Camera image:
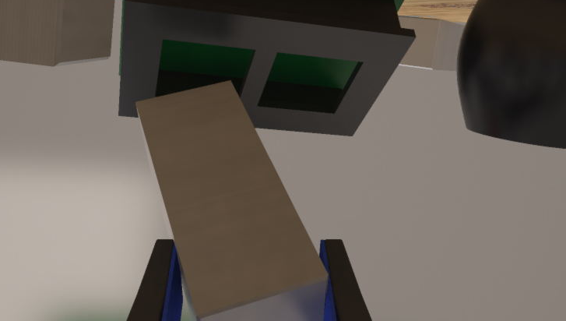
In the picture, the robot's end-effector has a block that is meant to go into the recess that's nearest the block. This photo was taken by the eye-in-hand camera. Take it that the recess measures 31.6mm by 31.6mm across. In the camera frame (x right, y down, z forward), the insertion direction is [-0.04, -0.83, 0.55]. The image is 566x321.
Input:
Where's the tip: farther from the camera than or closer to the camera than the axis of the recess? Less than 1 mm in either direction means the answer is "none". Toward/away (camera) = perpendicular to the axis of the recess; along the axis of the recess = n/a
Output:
closer
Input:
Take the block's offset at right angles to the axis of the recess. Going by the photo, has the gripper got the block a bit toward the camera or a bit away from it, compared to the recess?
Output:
A bit toward the camera, 4.6 mm.
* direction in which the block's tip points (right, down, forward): [-0.31, -0.63, 0.71]
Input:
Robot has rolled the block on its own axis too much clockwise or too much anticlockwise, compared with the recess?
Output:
anticlockwise
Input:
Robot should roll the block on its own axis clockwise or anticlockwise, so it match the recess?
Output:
clockwise
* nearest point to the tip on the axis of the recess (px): x=202, y=134
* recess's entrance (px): x=203, y=74
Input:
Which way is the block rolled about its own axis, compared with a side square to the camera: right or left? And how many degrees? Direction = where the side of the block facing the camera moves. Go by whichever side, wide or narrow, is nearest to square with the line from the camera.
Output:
right, 9°
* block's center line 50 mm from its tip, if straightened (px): x=185, y=274
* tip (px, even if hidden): x=188, y=126
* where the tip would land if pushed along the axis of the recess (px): x=189, y=65
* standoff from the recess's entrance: 25.7 mm
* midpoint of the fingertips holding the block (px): x=249, y=270
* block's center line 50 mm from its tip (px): x=232, y=243
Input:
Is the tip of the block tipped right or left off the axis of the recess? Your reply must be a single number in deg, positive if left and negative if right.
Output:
14
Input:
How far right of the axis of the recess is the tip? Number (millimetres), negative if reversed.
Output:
-4.7
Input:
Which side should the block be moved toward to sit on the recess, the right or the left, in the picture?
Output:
right
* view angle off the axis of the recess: 51°
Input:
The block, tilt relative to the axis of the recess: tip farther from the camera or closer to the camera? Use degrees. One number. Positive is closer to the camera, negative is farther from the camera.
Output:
-16
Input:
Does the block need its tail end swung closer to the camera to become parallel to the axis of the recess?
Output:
no
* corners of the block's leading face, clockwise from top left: x=137, y=101, x=228, y=81, x=233, y=147, x=152, y=168
